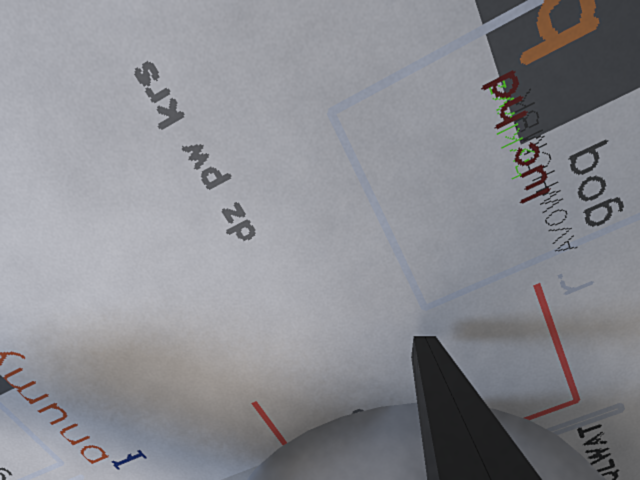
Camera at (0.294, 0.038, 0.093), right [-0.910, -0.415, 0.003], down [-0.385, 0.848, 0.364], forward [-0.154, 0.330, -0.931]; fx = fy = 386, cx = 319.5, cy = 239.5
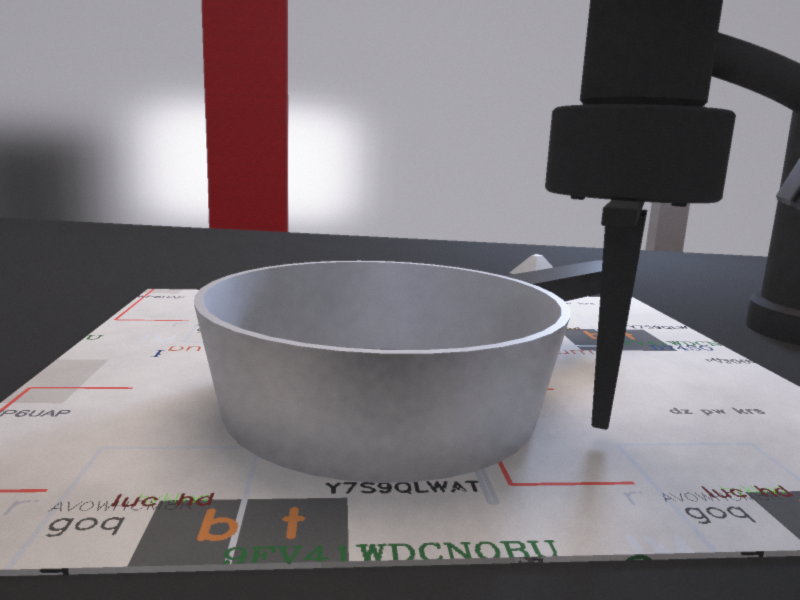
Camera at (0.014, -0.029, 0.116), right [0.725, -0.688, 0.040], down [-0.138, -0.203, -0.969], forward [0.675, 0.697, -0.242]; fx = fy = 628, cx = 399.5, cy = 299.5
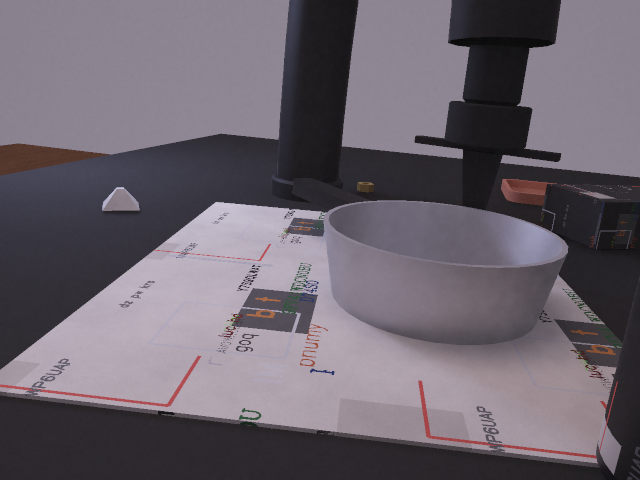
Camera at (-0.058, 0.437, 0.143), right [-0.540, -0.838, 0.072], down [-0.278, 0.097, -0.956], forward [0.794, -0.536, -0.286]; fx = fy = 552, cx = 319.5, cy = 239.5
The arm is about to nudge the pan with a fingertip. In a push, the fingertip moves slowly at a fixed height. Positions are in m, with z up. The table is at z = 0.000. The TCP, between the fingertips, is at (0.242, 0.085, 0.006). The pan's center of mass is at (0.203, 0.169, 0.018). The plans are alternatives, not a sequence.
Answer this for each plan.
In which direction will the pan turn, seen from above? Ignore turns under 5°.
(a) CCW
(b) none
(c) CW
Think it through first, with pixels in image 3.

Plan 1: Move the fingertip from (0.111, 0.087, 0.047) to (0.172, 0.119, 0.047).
Center of mass: (427, 270)
Path: (628, 258) to (517, 236)
Looking along the push, its line passes 0.029 m right of the center of mass.
Pushing on the right turns it counterclockwise.
Answer: a

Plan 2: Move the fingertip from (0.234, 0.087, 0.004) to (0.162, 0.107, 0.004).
Center of mass: (427, 270)
Path: (471, 260) to (528, 295)
Looking along the push, its line passes 0.070 m left of the center of mass.
Pushing on the left turns it clockwise.
Answer: c
